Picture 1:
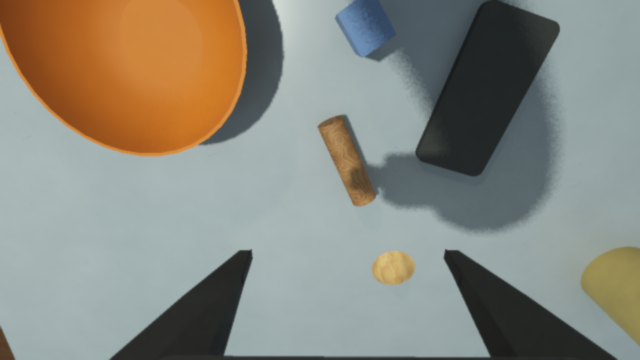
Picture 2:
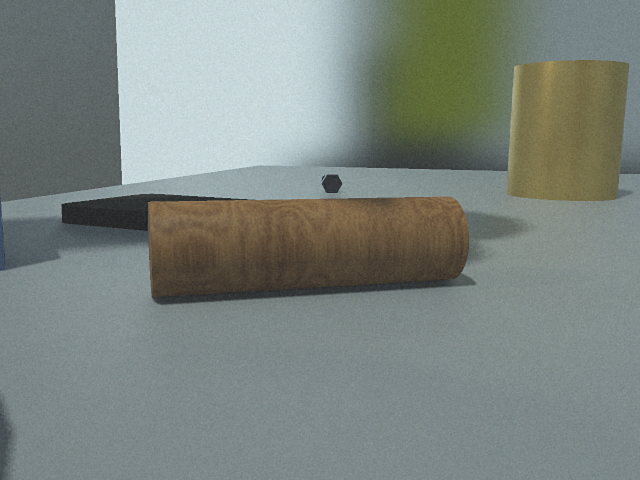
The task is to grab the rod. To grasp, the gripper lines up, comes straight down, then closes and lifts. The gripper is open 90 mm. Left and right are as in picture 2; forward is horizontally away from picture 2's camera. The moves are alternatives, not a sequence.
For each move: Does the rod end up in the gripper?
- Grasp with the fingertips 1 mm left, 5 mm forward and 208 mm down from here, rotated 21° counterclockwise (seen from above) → Yes.
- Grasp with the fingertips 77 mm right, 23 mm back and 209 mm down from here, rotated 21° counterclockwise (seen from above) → No.
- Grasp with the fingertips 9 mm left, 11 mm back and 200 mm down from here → No.
